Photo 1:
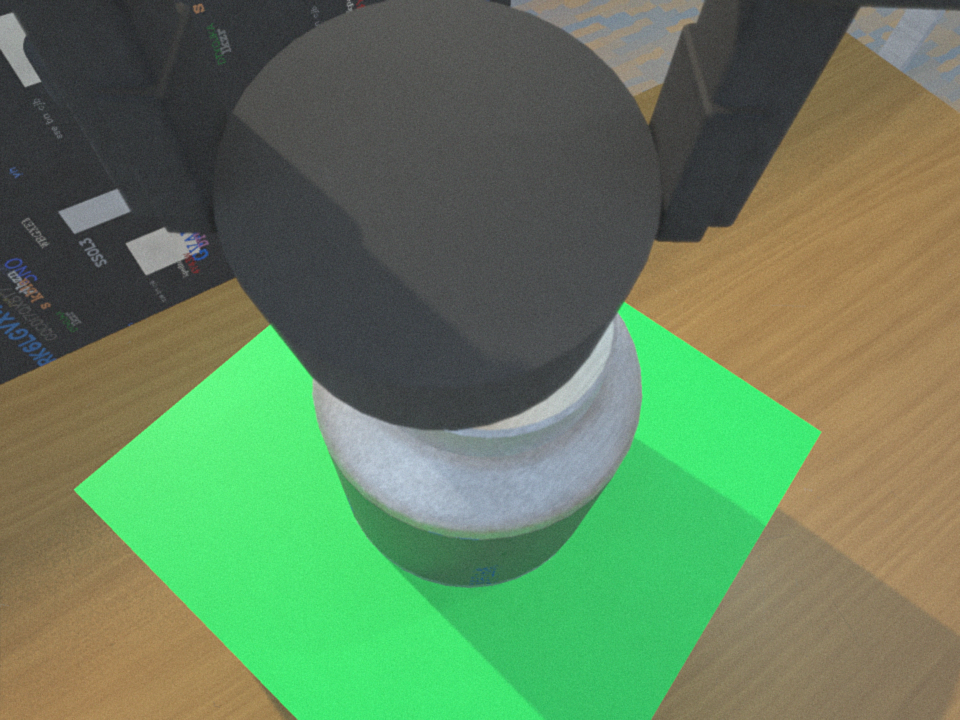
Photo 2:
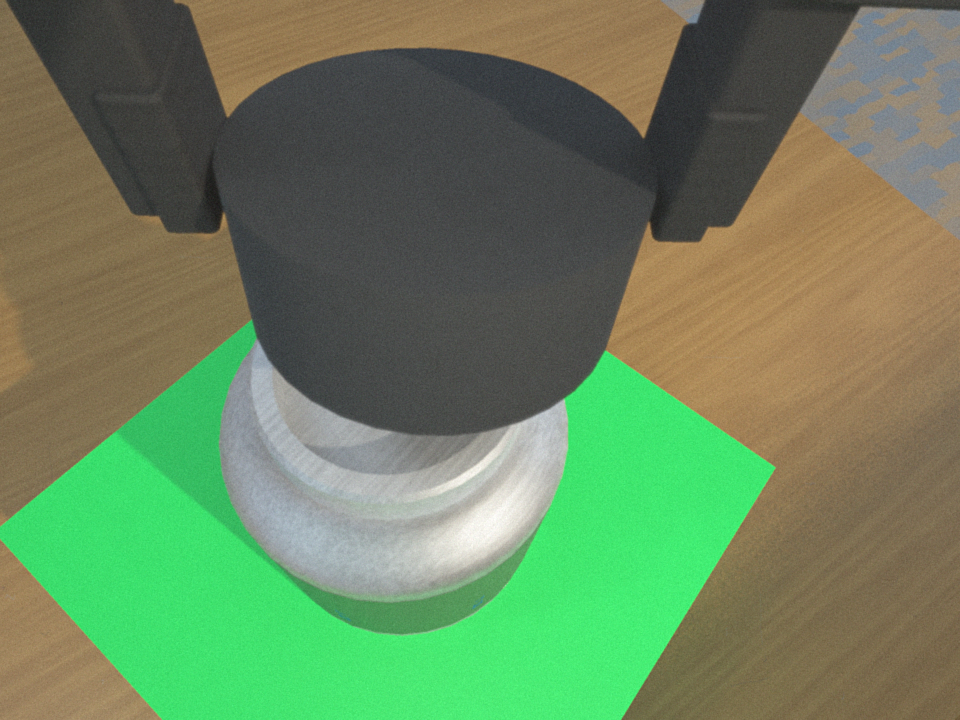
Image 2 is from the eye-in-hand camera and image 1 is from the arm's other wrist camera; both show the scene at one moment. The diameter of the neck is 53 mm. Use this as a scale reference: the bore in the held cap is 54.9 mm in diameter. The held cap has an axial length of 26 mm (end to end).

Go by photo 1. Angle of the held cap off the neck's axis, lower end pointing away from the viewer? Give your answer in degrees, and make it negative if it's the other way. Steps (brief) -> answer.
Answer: If it were straight, the held cap would be seen about 38° from end-on
It's seen about 26° from end-on
Its top leans 38 - 26 = 12° toward the viewer, so its lower end points away from the viewer
Answer: +12

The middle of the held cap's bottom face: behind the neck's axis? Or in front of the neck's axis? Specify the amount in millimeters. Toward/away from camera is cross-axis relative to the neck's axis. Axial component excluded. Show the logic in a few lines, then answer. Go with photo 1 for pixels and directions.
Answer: Photo 1: lower end at [444, 261], neck at [486, 311]
Photo 2: lower end at [436, 289], neck at [390, 364]
Let g be the gap along the axis, d the offset away from photo 1's camera, and s the offset to the right in photo 1
s ≈ -8.3 mm
In photo 1 it looks 7.6 mm out along the axis: 0.55 g + 0.83 d + 0.05 s = 7.6
In photo 2 it looks 11.2 mm out along the axis: 0.48 g - 0.85 d + 0.19 s = 11.2
Solving: g = 20.1 mm, d = -3.7 mm
Answer: In front, 3.7 mm
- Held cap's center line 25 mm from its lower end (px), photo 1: [440, 178]
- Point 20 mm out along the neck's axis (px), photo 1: [493, 247]
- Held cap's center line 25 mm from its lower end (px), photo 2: [441, 154]
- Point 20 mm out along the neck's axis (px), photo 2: [382, 304]
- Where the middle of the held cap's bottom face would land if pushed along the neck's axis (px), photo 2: [436, 350]
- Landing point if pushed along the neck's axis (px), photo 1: [443, 324]
